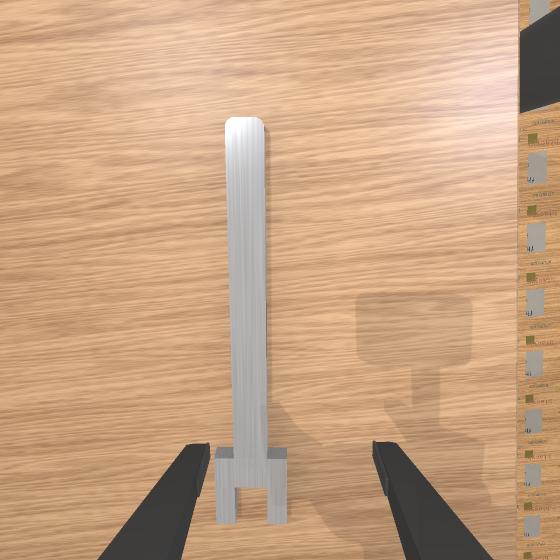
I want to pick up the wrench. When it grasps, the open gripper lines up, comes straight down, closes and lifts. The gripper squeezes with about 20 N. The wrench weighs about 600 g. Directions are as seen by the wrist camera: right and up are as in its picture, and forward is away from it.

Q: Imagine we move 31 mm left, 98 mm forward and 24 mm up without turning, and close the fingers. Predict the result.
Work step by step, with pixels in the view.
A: Open fingertips: (184, 348) and (287, 346)
Their height above the table: 7 mm
Way in: clear.
The fingers overlap it by 6 mm from their tips.
Width at the pads: 20 mm
Once gripped, the pads press on it head-on.
Weight: about 600 g
Center of mass: (249, 356), 6 mm horizontally from the middle of where it's gripped
The pads can hold that.
Answer: It's held firmly, and lifts cleanly.

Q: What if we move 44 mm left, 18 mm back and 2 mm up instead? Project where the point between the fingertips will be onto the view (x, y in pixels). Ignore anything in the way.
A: (164, 462)

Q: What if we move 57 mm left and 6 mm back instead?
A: (140, 454)
